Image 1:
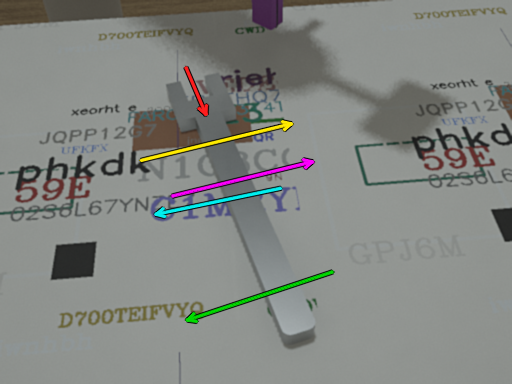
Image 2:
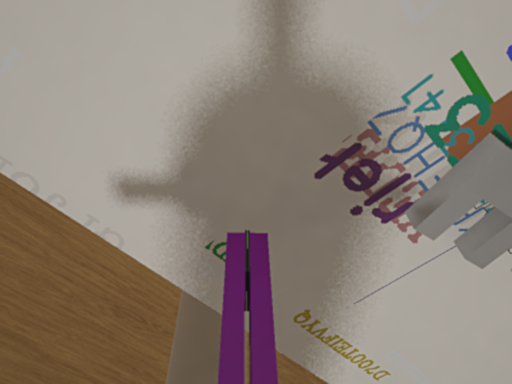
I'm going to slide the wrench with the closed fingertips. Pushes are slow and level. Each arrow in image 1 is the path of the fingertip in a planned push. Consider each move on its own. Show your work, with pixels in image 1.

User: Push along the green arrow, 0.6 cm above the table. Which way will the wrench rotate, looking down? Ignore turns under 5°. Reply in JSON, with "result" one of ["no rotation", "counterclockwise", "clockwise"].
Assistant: Center of mass: [232, 176]
Path: [332, 272] to [187, 320]
Looking along the push, its line passes 9.3 cm left of the center of mass.
Pushing on the left turns it clockwise.
Answer: {"result": "clockwise"}

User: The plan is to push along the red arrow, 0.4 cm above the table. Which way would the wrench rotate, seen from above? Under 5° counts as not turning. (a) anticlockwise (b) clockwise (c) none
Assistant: Center of mass: [232, 176]
Path: [186, 67] to [205, 114]
The line of the push goes through the center of mass.
That leaves almost no lever to turn it.
Answer: c
